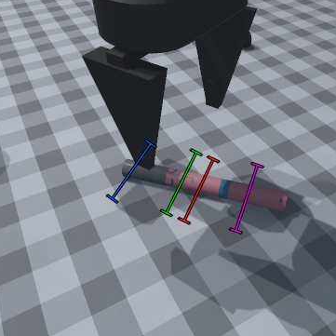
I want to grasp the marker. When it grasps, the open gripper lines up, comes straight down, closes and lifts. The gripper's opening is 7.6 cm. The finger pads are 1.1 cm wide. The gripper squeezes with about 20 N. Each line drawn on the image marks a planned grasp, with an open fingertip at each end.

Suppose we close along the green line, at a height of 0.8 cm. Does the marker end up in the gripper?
Yes.
